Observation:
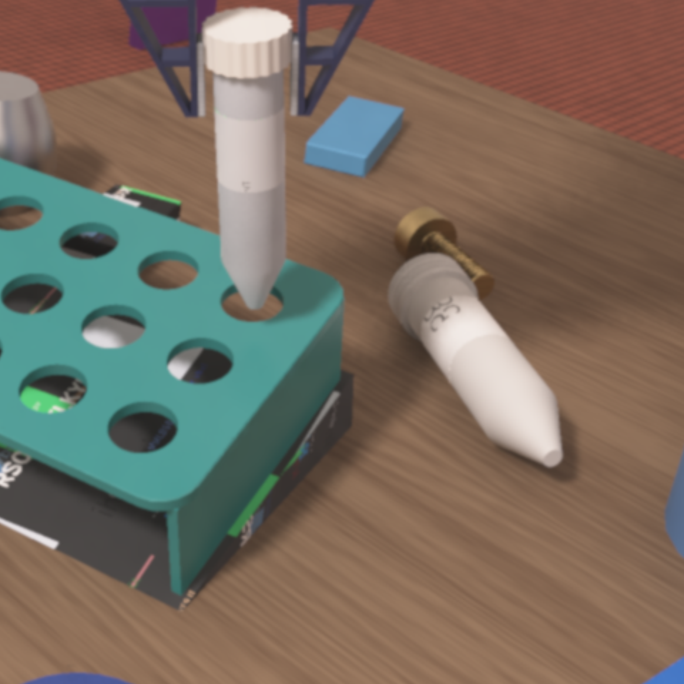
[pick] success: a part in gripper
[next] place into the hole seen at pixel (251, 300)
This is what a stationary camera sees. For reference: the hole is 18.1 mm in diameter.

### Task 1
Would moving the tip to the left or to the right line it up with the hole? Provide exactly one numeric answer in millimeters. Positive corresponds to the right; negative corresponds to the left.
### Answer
-0.8

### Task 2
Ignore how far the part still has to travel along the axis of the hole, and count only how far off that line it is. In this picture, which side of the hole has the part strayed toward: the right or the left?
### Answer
It has strayed toward the right.

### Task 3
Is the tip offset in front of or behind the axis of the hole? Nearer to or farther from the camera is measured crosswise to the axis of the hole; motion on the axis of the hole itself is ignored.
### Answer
In front

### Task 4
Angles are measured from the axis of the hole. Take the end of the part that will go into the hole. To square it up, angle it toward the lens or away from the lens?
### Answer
Away from the lens

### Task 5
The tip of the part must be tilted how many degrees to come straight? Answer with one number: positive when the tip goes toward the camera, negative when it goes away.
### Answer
-6°
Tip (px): (255, 304)
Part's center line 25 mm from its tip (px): (252, 227)
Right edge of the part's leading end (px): (262, 304)
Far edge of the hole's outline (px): (252, 280)
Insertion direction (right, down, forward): [0.01, 0.80, 0.60]
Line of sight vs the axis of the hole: 49°
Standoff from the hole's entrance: 8.3 mm
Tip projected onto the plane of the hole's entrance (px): (254, 327)
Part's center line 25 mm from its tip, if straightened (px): (255, 232)
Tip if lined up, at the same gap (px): (252, 278)
